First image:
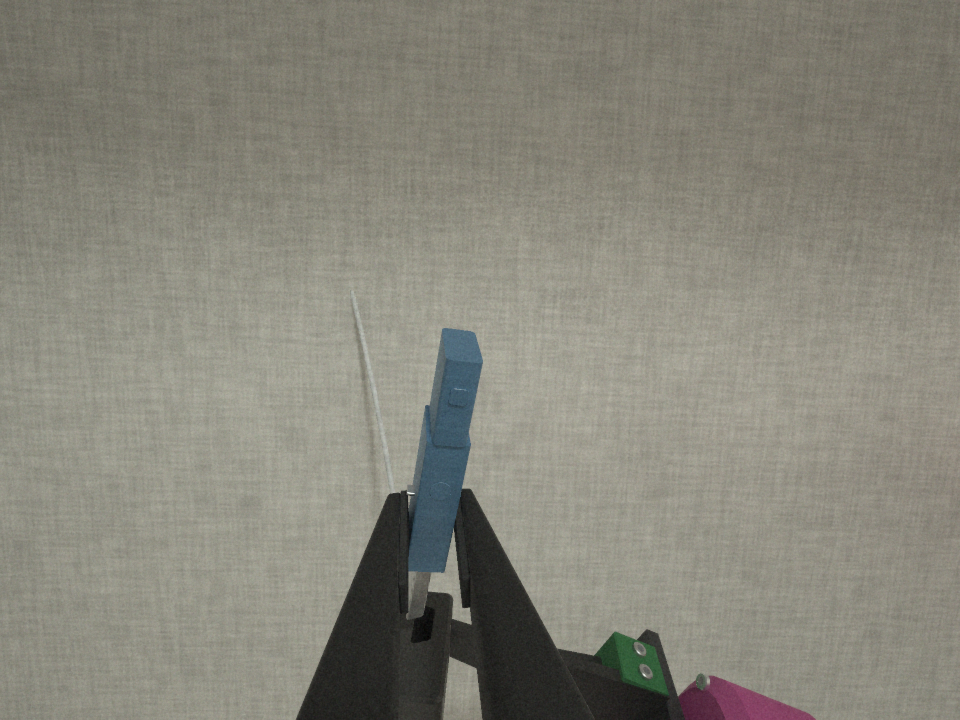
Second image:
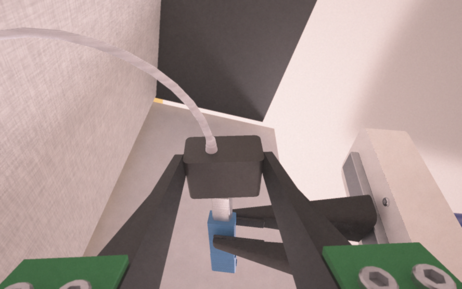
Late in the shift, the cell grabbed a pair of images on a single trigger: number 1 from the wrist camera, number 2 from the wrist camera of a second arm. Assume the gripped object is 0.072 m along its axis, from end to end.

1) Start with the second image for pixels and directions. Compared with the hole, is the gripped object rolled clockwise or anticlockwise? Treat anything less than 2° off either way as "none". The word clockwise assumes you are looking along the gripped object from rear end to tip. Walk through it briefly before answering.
Across its tip, its midline runs from (210, 194) to (231, 196)
Matched to the hole, that would run from (210, 196) to (231, 195)
So it's rolled about 9° anticlockwise
Answer: anticlockwise
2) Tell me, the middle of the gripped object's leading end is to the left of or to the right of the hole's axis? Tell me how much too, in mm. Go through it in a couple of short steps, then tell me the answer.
Tip at (220, 195), hole at (214, 186)
Gap along the axis ≈ 10.6 mm
Pushed straight in, it lands at (220, 182)
Its miss has a component of 6.2 px to the right
Scale that way ≈ 2.07 px/mm
Offset = 6.2 / 2.07 = 3.0 mm
Answer: 3.0 mm right
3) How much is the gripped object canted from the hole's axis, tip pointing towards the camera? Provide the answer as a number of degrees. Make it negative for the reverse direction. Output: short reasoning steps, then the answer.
Tip at (220, 195)
50 mm back along its center line: (223, 249)
If it were straight, that would be at (223, 240)
The difference has a component of 8.3 px nearer to the camera
At about 1.51 px/mm, that's 8.3 / 1.51 = 5.5 mm
Its rear end leans asin(5.5 / 50) = 6° that way, so its tip points further from the camera
Answer: -6
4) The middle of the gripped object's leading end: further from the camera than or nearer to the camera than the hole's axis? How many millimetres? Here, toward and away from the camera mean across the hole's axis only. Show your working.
The second image: tip at (220, 195), hole at (214, 186)
The first image: tip at (414, 601), hole at (423, 622)
Let g be the gap along the axis, d the offset away from the second image's camera, and s the offset to the right in the second image
s ≈ 3.0 mm
In the second image it looks 4.9 mm out along the axis: 0.61 g - 0.79 d + 0.02 s = 4.9
In the first image it looks -2.5 mm across the axis (right is positive): -0.99 d - 0.15 s = -2.5
Solving: g = 10.6 mm, d = 2.1 mm
Answer: 2.1 mm further
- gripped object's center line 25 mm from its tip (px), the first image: (428, 526)
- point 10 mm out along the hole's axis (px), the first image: (424, 595)
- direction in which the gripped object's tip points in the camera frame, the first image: [-0.18, 0.90, 0.39]
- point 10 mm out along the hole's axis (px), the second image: (215, 198)
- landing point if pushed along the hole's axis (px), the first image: (413, 631)
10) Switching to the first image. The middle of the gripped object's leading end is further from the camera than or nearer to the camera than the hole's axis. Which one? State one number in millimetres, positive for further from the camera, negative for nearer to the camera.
-2.6
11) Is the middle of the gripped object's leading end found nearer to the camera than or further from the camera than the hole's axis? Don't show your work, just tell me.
nearer
